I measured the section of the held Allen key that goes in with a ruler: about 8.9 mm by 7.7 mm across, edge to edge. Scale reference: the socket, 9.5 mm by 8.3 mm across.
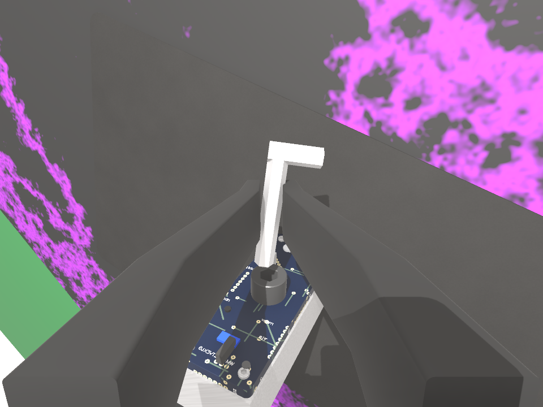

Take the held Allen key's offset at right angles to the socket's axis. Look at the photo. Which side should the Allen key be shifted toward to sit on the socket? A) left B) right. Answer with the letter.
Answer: B
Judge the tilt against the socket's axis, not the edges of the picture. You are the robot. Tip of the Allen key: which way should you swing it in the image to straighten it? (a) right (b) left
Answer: a
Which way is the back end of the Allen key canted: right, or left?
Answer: It's canted right.
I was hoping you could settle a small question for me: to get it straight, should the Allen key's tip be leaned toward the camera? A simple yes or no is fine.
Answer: No
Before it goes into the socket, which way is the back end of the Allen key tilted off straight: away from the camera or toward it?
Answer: The back end is tilted 11.0° away from the camera.
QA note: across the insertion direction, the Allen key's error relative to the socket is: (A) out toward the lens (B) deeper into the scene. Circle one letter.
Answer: A
